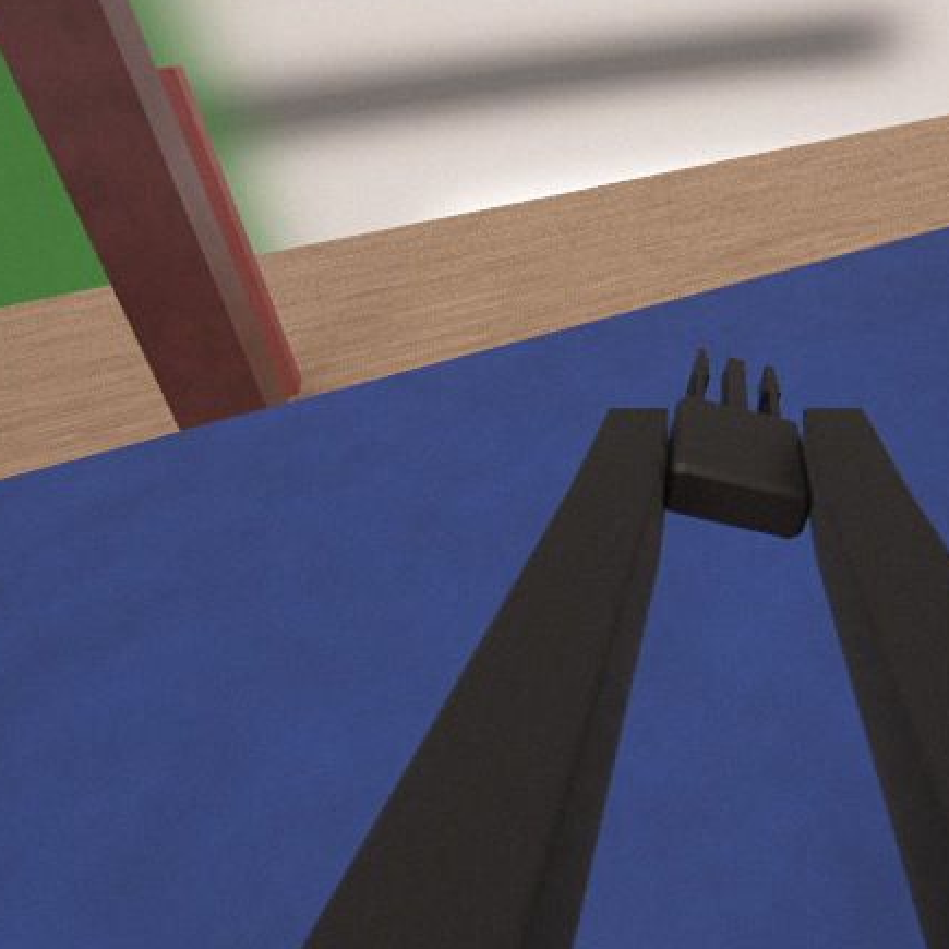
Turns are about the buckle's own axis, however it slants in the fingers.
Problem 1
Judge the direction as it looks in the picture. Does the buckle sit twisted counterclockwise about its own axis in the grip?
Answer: no
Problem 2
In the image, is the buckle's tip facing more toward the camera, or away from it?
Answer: away
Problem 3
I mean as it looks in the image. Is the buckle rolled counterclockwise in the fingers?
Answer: no
